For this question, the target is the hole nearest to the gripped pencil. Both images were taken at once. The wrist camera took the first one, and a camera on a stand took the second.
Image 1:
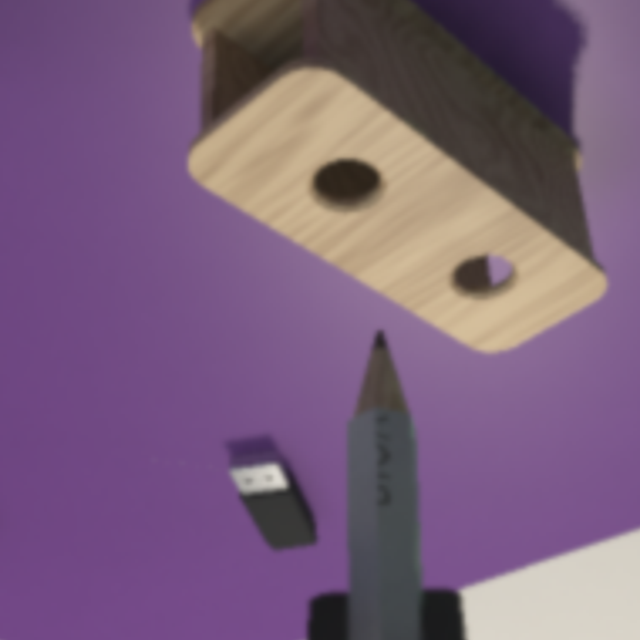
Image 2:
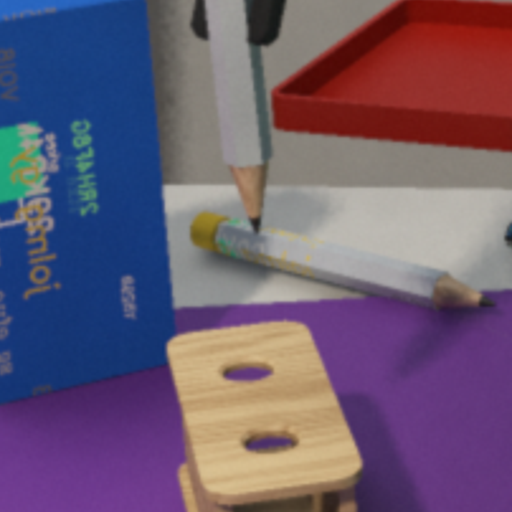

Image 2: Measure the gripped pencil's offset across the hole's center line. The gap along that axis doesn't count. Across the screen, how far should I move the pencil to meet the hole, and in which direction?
3.9 mm to the left

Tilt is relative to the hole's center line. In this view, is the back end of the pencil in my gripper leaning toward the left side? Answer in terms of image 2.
Yes

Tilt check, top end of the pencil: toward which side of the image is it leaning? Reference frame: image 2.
Left

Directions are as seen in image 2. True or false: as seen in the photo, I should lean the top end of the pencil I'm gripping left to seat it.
False
